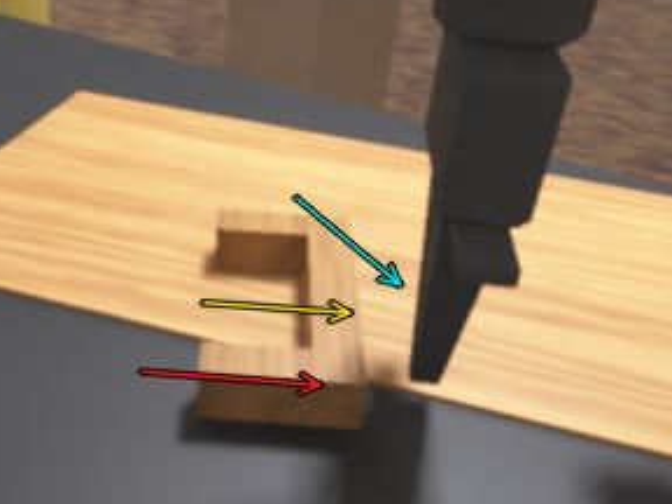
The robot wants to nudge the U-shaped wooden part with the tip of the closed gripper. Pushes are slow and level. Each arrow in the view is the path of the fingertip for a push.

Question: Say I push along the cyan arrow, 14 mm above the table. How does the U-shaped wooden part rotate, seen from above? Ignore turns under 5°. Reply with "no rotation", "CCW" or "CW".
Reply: CW
